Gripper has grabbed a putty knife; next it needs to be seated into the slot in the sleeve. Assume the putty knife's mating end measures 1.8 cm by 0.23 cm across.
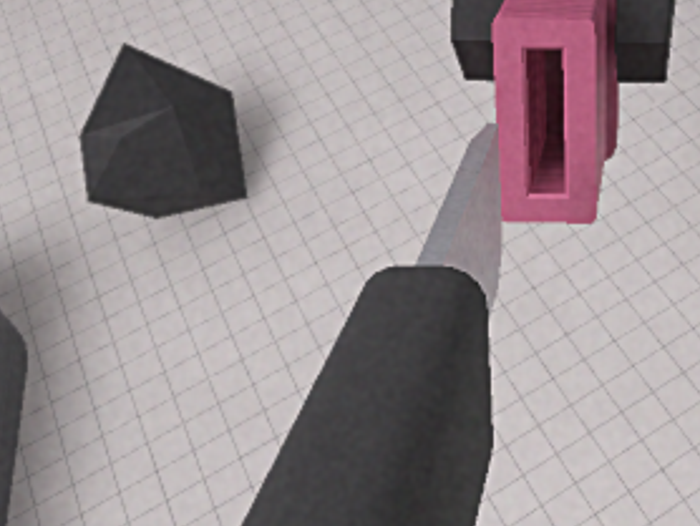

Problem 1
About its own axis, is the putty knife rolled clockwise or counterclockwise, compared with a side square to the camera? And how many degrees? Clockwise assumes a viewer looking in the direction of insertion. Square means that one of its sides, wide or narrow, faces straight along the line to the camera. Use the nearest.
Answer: counterclockwise, 19.7 deg
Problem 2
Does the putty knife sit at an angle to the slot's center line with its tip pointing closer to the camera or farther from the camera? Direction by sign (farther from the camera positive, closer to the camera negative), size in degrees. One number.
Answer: +0.1
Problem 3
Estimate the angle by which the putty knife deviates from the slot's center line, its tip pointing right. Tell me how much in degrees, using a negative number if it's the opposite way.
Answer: -0.1
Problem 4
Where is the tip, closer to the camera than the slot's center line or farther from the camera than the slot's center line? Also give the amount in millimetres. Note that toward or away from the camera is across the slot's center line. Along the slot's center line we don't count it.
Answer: farther, 1.3 mm
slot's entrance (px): (545, 124)
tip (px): (495, 185)
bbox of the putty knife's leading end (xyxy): [488, 123, 502, 245]
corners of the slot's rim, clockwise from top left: (525, 49), (562, 50), (565, 195), (529, 194)
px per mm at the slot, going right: 7.7
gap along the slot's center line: 18.7 mm
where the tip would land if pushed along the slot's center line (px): (517, 125)
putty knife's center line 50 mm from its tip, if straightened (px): (393, 473)
